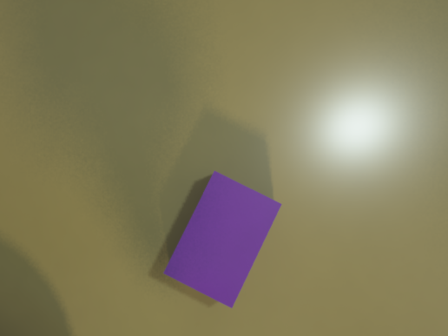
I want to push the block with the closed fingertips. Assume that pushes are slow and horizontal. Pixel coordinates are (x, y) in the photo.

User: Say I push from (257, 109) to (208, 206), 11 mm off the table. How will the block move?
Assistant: It slides, and turns counterclockwise by about 20° (seen from above).
